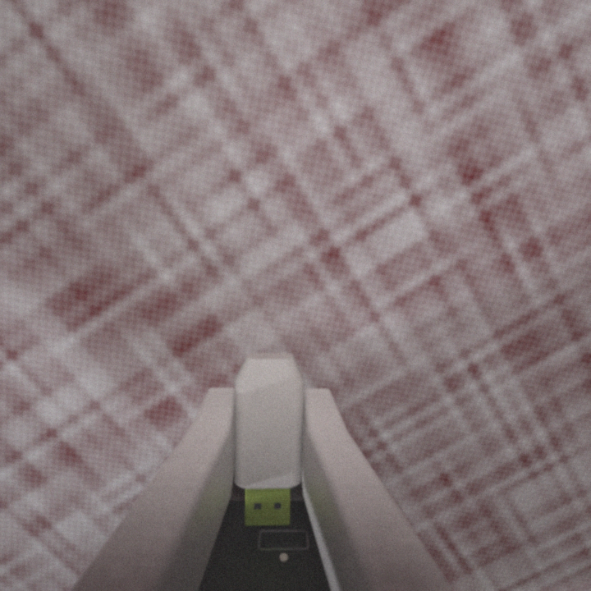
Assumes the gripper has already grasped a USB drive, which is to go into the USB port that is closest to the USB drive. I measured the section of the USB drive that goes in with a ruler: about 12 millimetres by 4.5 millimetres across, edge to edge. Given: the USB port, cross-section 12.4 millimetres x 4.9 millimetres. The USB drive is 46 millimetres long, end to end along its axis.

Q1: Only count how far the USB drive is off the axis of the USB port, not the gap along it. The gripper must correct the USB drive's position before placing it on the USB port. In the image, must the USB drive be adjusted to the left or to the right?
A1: To the right
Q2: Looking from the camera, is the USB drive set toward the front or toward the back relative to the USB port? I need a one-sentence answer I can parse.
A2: It is set toward the back.
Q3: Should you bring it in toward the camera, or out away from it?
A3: In toward the camera
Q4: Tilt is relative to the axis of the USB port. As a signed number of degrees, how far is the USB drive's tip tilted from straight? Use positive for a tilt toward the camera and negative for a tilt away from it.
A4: +10°
